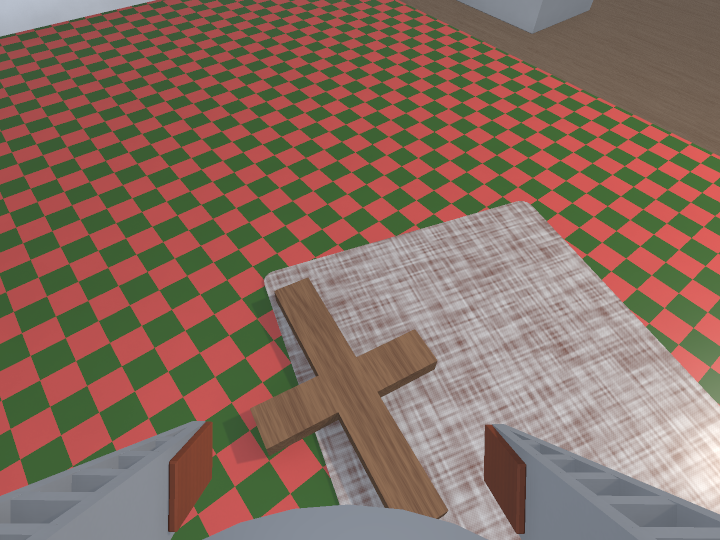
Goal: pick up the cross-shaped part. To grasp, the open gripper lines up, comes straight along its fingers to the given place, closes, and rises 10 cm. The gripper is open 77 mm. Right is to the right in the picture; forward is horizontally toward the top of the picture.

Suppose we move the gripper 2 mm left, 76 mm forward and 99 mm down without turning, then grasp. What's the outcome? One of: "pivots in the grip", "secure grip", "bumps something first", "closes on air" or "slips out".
closes on air

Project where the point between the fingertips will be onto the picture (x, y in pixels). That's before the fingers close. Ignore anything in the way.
(346, 367)
